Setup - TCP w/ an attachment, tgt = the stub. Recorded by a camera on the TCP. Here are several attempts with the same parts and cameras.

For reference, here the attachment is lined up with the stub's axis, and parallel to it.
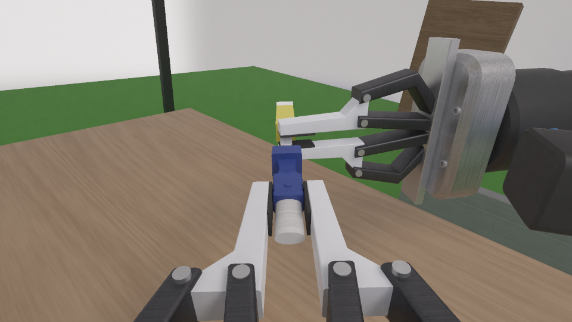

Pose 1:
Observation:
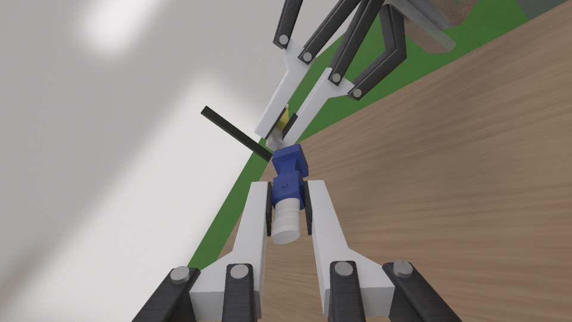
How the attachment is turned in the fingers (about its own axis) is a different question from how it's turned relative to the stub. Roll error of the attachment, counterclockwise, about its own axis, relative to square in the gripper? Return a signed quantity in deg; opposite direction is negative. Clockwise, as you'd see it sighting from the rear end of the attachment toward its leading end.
19.0

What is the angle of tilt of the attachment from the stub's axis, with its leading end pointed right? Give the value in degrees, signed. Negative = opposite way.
3.2

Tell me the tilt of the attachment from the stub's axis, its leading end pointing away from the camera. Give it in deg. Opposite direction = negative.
0.6

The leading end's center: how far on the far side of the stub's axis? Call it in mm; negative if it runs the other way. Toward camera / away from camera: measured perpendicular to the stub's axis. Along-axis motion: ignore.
4
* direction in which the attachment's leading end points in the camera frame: [0.05, -0.43, 0.90]
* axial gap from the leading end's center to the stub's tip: 8 mm

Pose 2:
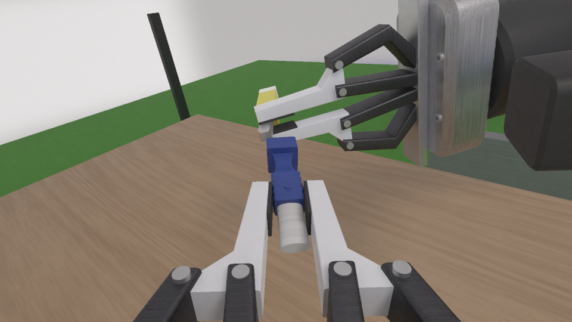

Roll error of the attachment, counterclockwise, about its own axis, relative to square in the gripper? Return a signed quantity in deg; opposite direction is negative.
-0.3

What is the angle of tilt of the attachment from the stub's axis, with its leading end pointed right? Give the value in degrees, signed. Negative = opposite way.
-4.5

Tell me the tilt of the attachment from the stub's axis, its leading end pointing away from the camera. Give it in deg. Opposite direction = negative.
-7.4

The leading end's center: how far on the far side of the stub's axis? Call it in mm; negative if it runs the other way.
3
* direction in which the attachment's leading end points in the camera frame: [-0.09, -0.58, 0.81]
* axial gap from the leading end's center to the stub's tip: 10 mm

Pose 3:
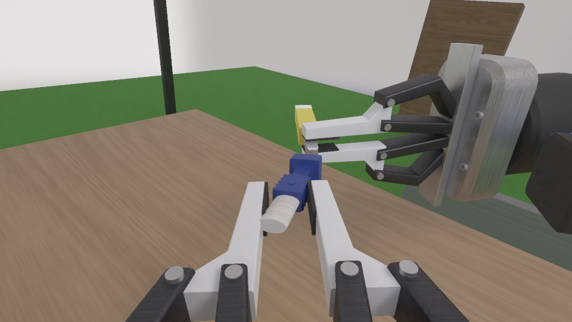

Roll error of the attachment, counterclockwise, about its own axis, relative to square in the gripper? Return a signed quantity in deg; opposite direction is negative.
-1.3

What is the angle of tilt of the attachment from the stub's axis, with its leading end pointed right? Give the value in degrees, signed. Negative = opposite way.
14.0

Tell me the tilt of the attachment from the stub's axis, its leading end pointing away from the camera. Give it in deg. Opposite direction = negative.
11.9

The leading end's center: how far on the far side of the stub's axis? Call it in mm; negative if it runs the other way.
0
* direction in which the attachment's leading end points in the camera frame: [0.27, -0.29, 0.92]
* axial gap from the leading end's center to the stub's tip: 15 mm

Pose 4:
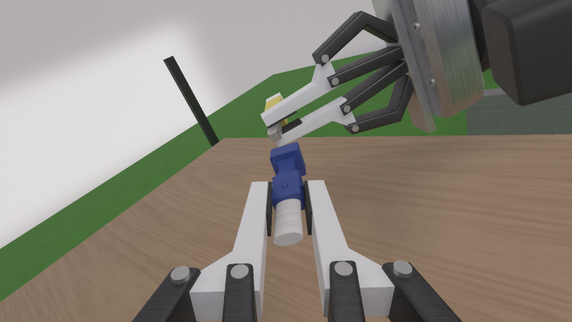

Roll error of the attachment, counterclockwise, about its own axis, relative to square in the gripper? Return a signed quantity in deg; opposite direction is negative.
16.6

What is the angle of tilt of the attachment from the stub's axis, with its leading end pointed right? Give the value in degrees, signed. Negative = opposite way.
1.2

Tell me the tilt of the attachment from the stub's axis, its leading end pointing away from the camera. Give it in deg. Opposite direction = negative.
-0.8

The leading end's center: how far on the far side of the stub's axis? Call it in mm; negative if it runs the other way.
1
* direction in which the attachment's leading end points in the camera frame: [0.01, -0.45, 0.89]
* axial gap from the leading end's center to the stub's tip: 27 mm

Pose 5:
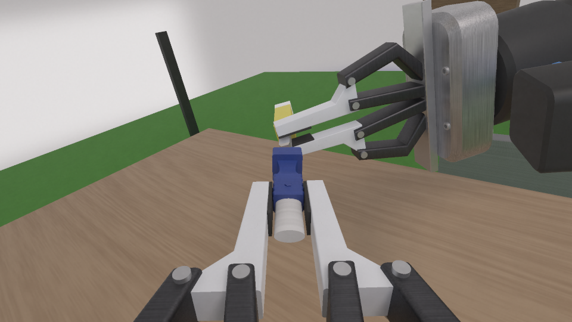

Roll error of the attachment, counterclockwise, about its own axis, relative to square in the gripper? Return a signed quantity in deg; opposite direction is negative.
-1.3

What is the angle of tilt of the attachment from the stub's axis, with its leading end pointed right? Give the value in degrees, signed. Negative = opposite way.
0.2

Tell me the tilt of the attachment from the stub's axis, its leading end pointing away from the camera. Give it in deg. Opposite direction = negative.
1.7

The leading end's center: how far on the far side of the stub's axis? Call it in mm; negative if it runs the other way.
-2
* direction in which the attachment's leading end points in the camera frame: [-0.01, -0.42, 0.91]
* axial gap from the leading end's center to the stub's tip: 18 mm

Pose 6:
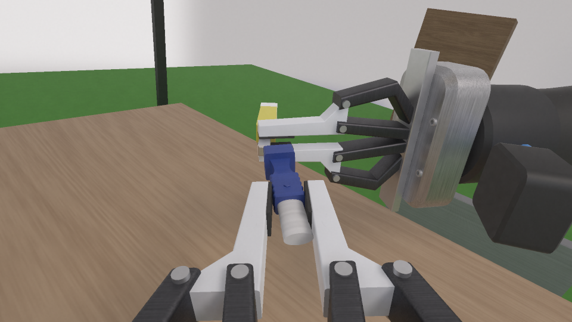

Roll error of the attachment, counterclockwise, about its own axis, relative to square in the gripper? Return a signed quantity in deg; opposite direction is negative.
-0.1

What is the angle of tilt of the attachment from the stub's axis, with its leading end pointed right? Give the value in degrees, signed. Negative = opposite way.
-7.1

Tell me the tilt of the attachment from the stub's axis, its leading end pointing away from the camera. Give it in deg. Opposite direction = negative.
-0.3

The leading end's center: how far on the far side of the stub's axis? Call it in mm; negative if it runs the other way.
-2
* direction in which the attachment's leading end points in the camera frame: [-0.14, -0.45, 0.88]
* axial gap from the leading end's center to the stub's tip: 11 mm

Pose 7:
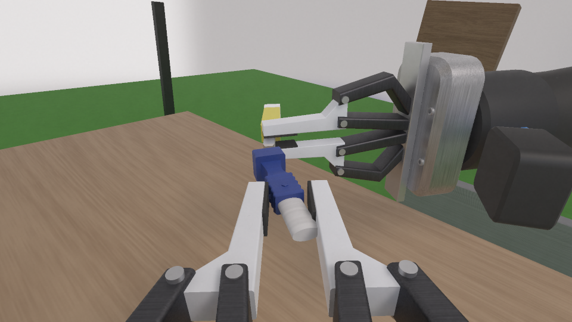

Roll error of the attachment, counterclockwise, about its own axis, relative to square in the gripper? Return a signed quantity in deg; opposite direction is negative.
0.1

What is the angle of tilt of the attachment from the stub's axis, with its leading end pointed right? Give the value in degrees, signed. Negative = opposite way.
-15.1

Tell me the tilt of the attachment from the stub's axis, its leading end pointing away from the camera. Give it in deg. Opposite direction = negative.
3.0

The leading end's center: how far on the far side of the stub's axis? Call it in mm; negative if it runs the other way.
-2
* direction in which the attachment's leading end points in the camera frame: [-0.28, -0.40, 0.87]
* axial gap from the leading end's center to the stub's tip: 20 mm
